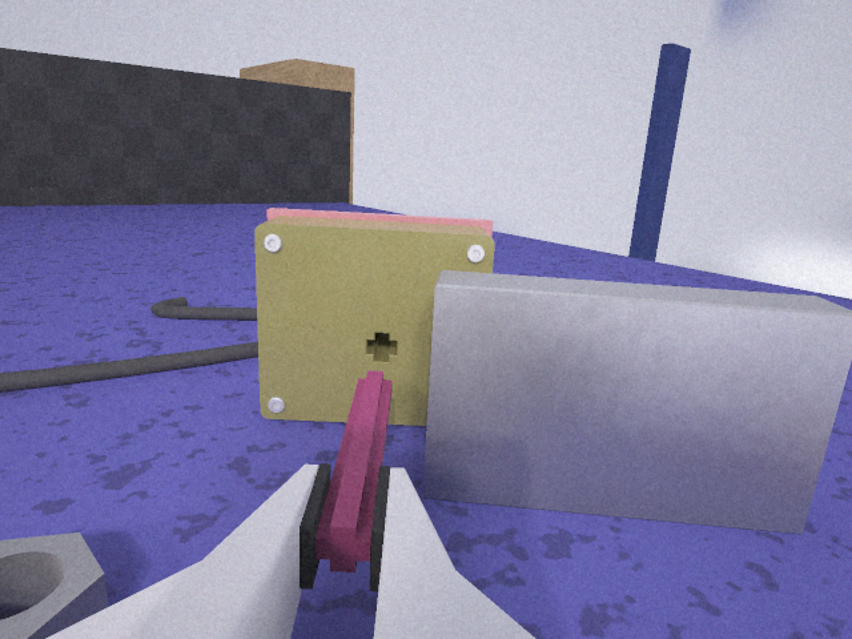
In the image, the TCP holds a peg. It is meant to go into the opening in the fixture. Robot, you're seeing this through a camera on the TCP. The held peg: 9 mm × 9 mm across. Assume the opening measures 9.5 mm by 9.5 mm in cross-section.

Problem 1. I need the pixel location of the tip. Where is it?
[375, 386]

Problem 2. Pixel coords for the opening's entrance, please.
[381, 347]

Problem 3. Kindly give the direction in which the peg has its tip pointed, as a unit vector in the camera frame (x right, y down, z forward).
[0.00, -0.33, 0.95]

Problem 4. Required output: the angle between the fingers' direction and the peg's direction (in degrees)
4°

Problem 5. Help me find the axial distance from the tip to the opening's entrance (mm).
27 mm

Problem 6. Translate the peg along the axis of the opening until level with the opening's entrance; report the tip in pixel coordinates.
[381, 352]

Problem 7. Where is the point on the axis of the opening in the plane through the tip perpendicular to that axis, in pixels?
[375, 380]

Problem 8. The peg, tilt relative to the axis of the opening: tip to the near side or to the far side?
near side

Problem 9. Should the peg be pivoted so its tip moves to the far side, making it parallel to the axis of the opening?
yes

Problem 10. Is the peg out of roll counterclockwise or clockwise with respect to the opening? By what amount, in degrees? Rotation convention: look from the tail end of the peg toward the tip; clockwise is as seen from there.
0°

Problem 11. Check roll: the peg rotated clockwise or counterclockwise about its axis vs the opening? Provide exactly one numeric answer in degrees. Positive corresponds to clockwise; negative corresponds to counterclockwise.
0

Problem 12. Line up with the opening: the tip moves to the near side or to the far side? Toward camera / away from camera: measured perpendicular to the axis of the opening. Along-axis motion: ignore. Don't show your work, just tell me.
near side

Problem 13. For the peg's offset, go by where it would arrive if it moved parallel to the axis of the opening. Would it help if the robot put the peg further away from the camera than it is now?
No
